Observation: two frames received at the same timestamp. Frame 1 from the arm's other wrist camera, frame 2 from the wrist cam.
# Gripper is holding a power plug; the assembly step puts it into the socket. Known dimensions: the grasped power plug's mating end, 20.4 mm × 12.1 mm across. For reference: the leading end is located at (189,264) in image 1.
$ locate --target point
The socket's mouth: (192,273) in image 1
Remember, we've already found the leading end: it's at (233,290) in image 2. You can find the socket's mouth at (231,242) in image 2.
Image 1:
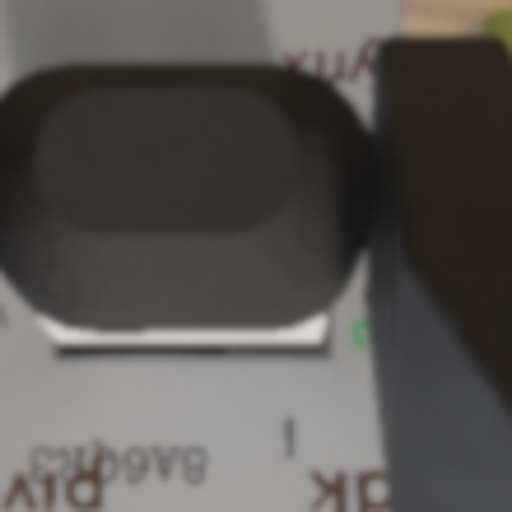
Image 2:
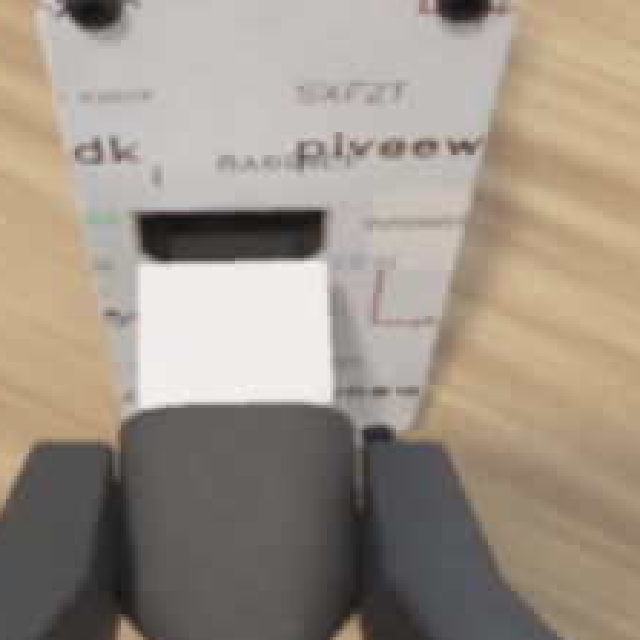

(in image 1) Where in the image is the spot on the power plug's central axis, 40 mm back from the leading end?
(168,171)
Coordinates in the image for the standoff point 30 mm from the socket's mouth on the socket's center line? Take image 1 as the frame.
(180,213)
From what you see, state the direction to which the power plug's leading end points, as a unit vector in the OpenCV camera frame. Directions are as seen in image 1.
[0.03, 0.22, 0.98]
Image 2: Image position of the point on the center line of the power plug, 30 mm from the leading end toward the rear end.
(238,537)
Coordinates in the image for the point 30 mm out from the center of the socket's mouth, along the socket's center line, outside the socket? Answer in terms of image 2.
(236,481)
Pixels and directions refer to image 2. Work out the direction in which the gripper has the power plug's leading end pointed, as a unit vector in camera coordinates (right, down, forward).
[-0.03, -0.92, 0.38]
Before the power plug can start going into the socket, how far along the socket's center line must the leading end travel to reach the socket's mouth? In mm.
6.5 mm
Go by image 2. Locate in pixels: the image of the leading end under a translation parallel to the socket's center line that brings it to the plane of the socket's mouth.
(232,241)
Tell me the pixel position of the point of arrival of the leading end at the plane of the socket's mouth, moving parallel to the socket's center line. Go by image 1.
(191,275)
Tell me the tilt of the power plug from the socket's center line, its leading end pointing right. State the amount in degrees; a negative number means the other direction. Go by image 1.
0
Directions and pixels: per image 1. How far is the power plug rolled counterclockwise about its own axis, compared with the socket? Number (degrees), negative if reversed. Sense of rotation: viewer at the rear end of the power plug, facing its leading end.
0
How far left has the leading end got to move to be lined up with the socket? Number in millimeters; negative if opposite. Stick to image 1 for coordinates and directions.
-0.1
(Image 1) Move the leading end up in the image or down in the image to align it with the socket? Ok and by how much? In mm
Up, 0.2 mm
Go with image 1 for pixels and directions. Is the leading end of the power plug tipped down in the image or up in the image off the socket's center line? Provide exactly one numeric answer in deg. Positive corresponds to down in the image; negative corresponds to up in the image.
0
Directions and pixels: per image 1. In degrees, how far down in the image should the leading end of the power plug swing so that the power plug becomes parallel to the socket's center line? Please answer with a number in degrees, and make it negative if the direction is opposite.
0
